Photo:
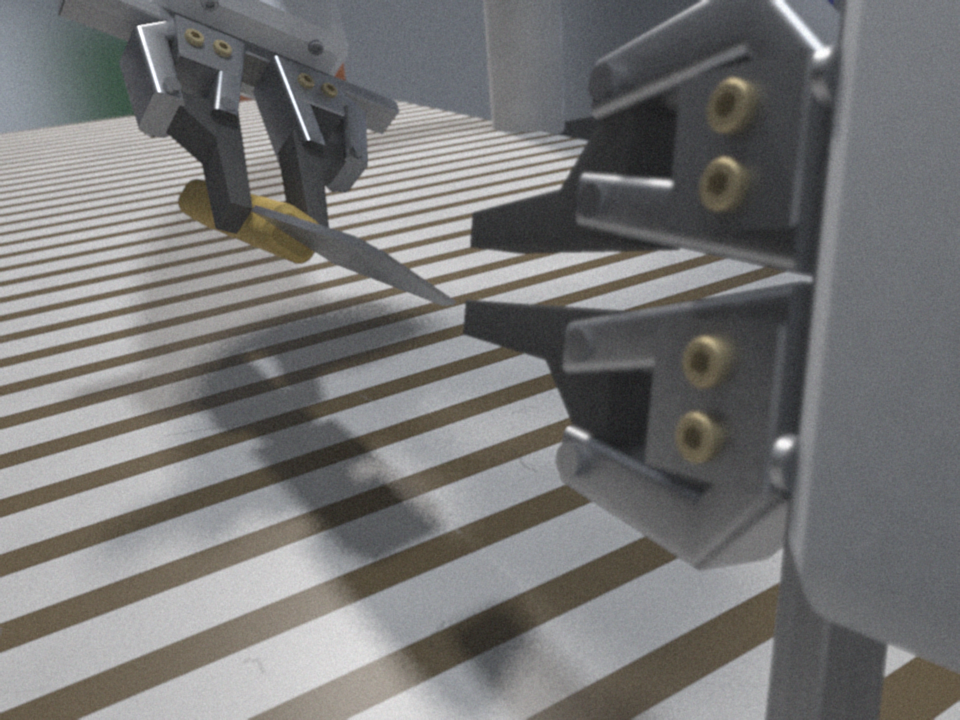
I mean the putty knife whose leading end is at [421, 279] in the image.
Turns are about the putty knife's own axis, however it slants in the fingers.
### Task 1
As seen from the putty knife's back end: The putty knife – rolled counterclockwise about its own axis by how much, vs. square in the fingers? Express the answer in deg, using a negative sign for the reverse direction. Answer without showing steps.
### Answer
17
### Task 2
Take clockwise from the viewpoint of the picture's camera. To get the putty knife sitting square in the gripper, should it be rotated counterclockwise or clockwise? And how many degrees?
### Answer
Counterclockwise, 17°
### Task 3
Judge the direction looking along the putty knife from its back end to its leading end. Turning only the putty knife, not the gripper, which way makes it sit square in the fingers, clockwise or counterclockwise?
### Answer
Clockwise
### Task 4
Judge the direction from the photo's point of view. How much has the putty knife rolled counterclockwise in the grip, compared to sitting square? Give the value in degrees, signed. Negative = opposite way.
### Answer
-17
